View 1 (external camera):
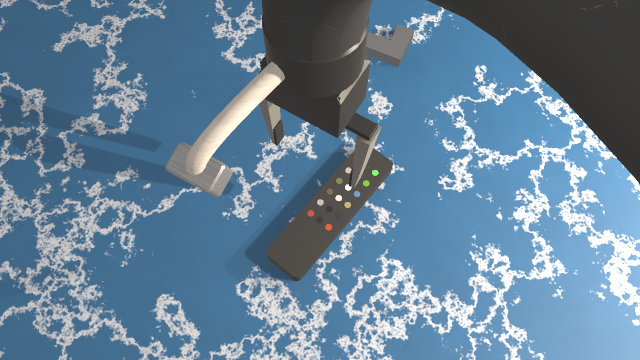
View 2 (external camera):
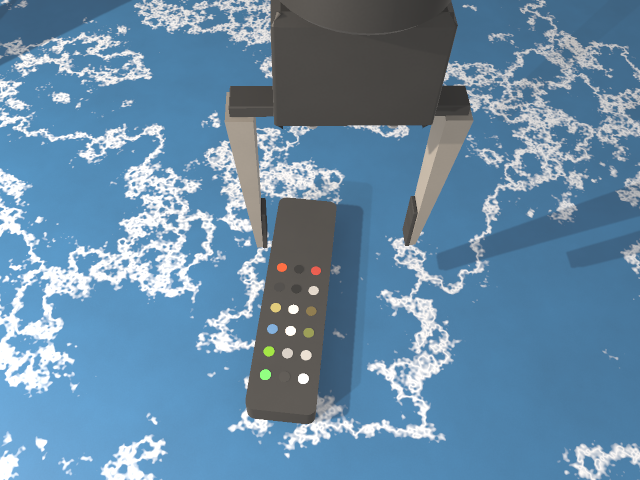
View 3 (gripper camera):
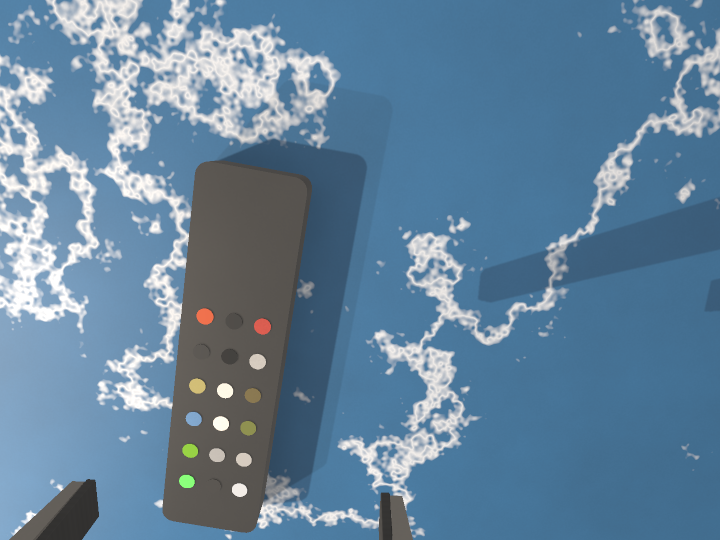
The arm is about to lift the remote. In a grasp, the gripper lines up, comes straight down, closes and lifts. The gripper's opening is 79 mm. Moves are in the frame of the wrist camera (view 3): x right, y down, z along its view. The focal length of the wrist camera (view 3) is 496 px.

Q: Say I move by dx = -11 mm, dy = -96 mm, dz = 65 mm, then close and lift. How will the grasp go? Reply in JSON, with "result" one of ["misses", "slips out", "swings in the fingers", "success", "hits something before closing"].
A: {"result": "success"}
